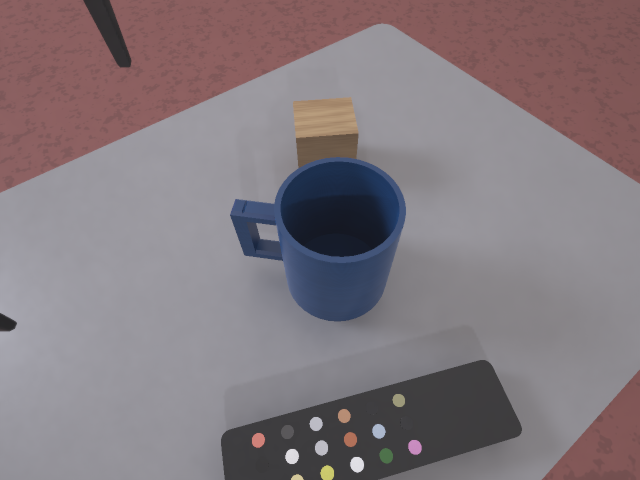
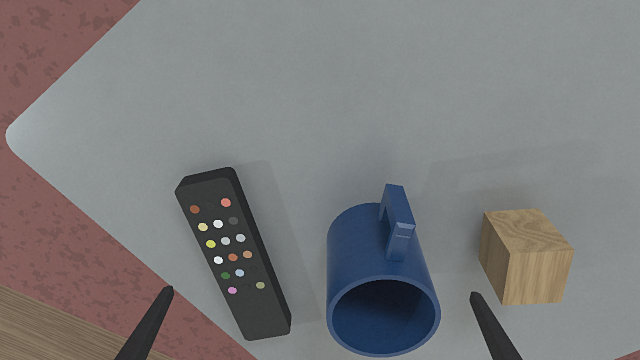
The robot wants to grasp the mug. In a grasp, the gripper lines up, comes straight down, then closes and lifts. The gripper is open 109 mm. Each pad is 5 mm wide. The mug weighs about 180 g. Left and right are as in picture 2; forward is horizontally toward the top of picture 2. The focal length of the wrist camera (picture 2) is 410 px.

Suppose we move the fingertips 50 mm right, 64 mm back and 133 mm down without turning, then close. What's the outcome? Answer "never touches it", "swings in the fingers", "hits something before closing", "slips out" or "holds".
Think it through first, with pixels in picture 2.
Open fingertips: (317, 228) and (467, 230)
Their height above the table: 21 mm
Way in: clear.
The fingers overlap it by 60 mm from their tips.
Width at the pads: 42 mm
Once gripped, the pads press on it head-on.
Weight: about 180 g
Center of mass: (377, 263), 20 mm horizontally from the middle of where it's gripped
The pads can hold that.
Answer: holds
